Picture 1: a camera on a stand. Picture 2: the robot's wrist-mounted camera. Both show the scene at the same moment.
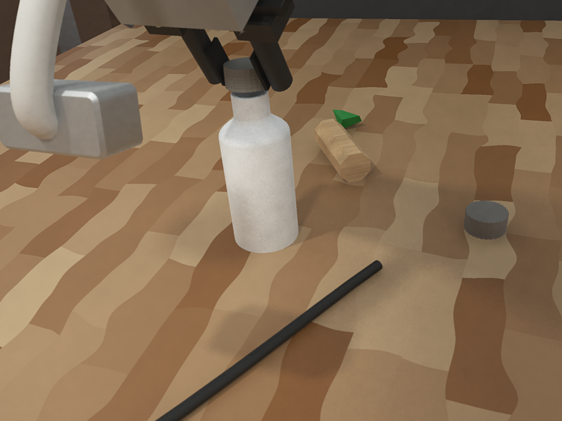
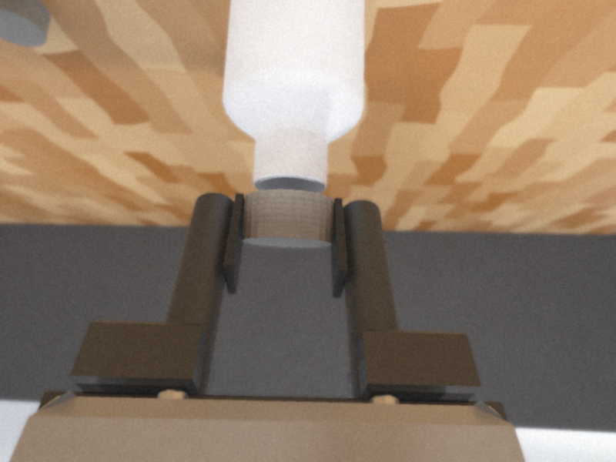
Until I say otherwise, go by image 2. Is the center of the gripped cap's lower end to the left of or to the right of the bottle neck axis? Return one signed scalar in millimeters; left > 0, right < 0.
0.0
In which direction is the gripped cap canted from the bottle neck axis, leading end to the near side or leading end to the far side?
near side
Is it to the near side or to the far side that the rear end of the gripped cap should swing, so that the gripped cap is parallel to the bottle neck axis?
near side
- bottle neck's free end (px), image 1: (249, 91)
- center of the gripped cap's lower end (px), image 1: (248, 85)
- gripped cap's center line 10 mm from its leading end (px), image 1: (246, 68)
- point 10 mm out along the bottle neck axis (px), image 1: (247, 75)
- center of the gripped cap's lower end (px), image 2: (289, 199)
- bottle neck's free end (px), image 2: (289, 187)
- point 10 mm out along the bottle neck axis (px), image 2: (288, 219)
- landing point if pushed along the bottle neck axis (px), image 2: (289, 187)
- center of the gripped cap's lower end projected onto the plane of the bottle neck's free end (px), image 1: (249, 92)
